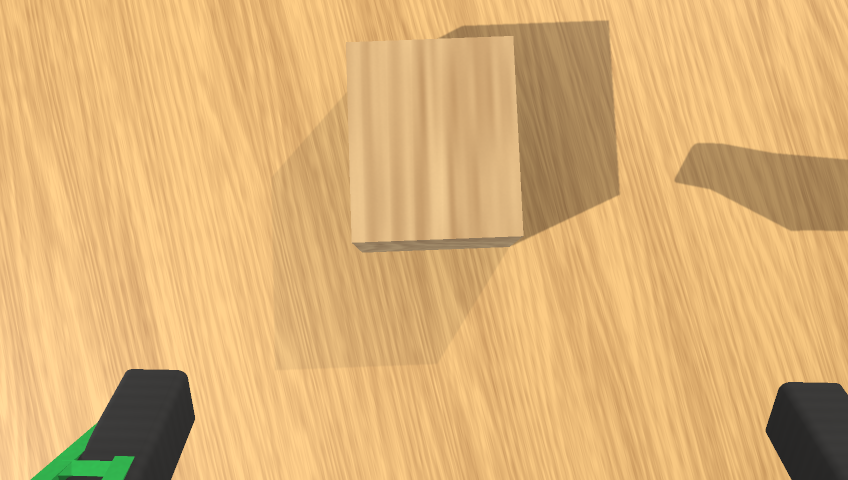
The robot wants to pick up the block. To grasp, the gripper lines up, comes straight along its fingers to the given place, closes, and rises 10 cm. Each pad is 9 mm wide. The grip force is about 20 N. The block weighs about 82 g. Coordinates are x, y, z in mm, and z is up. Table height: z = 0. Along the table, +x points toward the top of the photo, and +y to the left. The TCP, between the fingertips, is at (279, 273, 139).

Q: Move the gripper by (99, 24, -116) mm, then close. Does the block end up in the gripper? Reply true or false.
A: true

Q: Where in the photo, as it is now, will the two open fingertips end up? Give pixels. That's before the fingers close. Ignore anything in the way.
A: (236, 65) and (531, 70)

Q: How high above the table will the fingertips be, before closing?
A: 23 mm
